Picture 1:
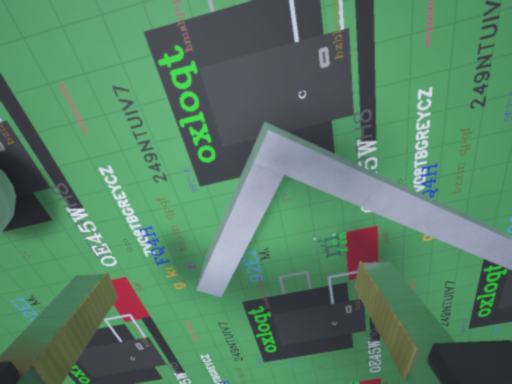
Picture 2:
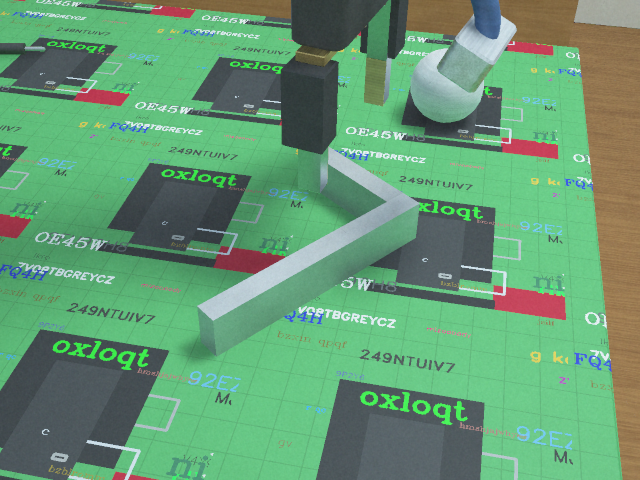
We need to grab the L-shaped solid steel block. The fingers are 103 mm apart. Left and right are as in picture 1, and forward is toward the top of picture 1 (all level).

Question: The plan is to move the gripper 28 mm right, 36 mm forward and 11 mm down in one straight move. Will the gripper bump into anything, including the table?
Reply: No

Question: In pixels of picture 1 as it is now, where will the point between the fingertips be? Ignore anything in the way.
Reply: [301, 190]

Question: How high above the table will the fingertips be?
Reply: 41 mm

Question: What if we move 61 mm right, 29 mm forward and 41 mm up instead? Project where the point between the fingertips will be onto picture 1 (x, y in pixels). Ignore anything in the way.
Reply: [506, 317]
